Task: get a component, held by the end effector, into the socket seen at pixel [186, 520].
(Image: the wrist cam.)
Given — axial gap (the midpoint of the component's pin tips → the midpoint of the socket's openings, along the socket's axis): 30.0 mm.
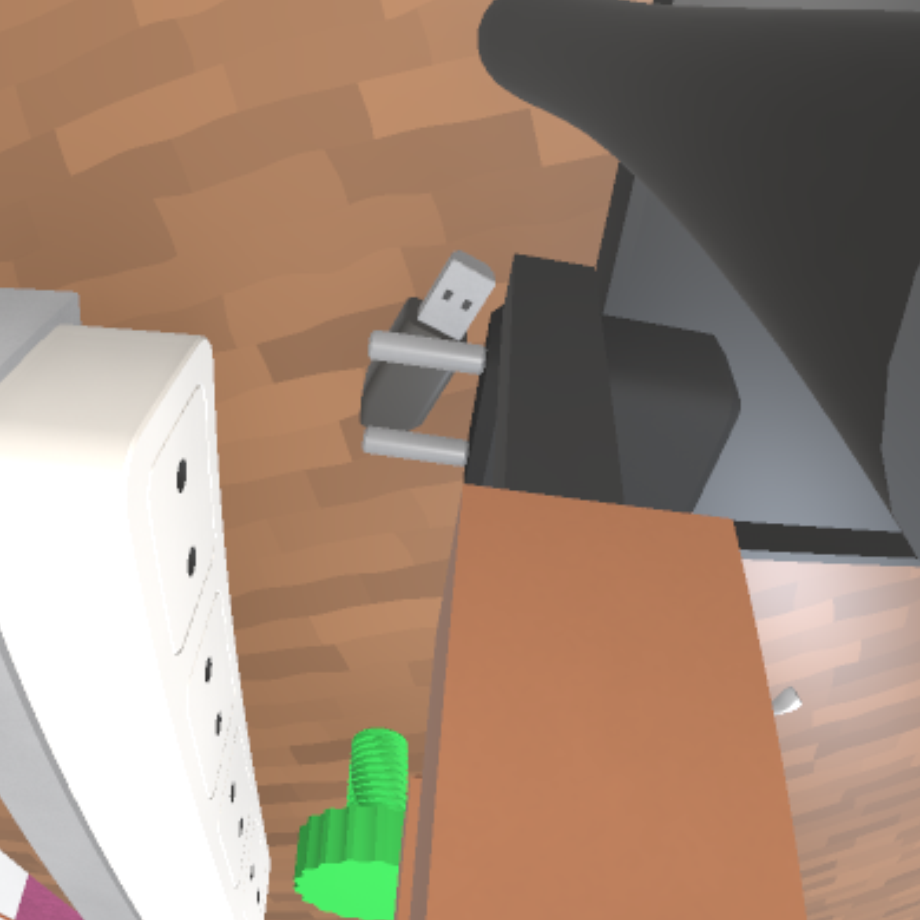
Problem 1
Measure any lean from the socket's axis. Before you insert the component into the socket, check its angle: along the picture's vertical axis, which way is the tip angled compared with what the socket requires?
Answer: Up
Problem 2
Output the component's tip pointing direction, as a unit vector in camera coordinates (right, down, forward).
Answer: [-0.99, -0.14, -0.09]
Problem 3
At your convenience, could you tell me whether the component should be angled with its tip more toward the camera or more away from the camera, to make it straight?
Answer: Toward
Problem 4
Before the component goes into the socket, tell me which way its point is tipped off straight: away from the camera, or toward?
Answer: Away
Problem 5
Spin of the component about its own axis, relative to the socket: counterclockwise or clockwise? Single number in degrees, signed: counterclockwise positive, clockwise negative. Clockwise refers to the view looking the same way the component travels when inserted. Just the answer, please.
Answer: 11
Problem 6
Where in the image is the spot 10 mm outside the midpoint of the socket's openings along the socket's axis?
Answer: [241, 526]
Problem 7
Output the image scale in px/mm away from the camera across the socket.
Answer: 1.6
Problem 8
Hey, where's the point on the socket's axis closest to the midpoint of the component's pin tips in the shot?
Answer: [356, 539]
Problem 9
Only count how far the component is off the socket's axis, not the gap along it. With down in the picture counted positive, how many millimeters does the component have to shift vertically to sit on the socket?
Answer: 23.5 mm
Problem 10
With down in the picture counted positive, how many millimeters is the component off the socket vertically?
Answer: -23.5 mm
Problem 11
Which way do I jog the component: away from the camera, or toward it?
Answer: away
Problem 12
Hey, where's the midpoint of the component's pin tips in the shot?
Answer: [366, 393]
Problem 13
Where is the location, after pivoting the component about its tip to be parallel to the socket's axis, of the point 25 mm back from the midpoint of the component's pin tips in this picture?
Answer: [526, 410]
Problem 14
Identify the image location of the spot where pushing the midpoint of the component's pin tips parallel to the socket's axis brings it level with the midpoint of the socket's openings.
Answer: [180, 375]
